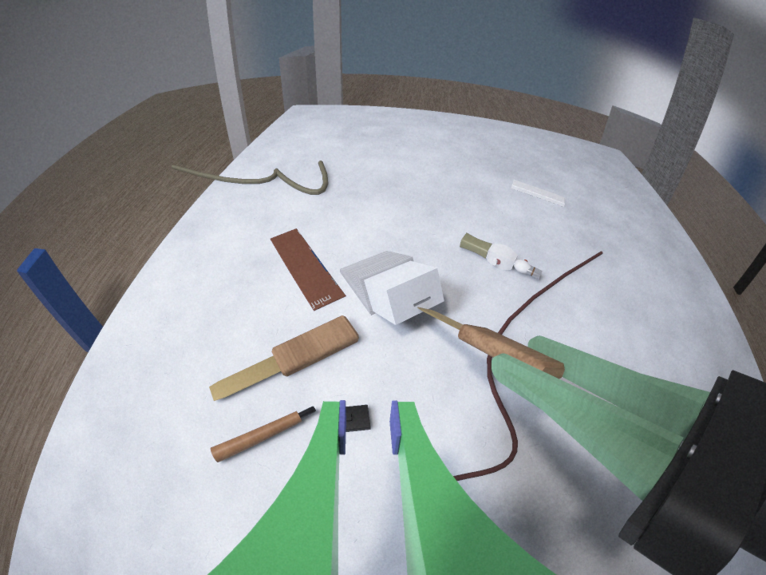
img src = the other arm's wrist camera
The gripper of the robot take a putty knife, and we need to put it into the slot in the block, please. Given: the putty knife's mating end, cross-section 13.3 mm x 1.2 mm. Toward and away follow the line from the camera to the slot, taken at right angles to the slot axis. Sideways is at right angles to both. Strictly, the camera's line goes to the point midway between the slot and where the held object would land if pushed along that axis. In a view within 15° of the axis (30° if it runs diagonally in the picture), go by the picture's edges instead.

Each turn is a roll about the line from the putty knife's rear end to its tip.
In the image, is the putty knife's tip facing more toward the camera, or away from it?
Away

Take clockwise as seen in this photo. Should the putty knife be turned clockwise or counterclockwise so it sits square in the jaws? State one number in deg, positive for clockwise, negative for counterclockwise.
-25.4

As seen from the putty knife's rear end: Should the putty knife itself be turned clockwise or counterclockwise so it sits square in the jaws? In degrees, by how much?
Counterclockwise, 25.4 degrees
